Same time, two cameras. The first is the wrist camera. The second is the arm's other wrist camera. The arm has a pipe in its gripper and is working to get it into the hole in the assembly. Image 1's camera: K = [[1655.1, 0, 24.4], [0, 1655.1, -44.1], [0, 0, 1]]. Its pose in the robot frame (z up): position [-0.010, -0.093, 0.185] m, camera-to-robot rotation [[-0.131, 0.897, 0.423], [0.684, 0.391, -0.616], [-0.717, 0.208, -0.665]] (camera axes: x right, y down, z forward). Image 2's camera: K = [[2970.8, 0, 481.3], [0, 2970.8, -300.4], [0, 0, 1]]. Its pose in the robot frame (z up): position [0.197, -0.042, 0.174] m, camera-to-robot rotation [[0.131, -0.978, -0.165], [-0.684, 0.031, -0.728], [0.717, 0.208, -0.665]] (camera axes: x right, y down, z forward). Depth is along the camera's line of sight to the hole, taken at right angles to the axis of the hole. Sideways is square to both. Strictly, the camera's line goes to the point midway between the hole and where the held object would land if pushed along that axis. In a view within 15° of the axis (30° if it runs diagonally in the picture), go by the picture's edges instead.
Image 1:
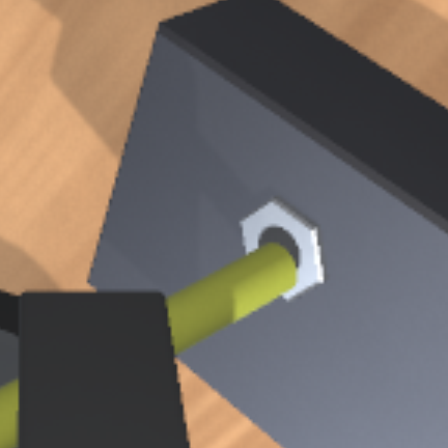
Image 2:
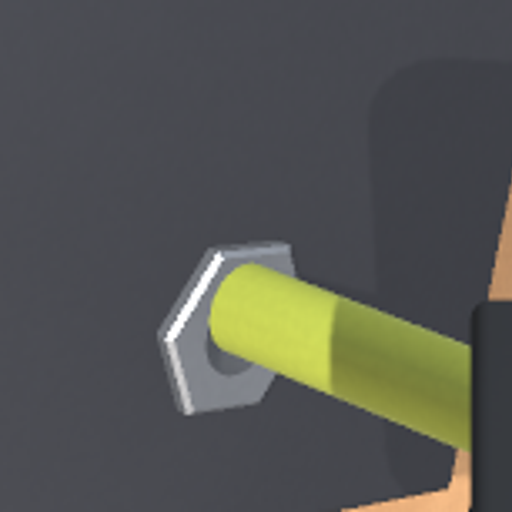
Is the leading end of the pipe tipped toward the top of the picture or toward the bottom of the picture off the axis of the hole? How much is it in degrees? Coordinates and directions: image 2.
4° down
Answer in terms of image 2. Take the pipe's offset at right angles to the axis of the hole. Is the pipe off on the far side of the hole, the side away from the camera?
No
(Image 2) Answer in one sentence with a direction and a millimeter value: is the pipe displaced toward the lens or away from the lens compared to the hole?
It is displaced 2 mm toward the lens.
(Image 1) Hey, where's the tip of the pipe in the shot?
(277, 266)
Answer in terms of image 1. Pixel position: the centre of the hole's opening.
(279, 250)
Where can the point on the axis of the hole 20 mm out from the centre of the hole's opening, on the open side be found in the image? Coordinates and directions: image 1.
(179, 303)
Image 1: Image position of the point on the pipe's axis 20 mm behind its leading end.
(172, 325)
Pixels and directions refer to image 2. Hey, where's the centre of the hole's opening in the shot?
(241, 331)
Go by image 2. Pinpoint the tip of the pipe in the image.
(242, 307)
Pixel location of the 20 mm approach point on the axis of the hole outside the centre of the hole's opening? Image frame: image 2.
(432, 431)
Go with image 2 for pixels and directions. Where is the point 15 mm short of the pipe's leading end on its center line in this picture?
(390, 367)
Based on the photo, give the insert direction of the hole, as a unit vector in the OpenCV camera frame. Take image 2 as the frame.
[-0.72, -0.21, 0.67]
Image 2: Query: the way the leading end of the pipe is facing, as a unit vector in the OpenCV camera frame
[-0.75, -0.15, 0.65]
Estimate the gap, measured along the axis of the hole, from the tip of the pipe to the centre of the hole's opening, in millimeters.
0
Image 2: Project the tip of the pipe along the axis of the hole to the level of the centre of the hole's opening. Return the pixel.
(239, 305)
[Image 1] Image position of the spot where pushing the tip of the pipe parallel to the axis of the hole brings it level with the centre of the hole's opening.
(279, 265)
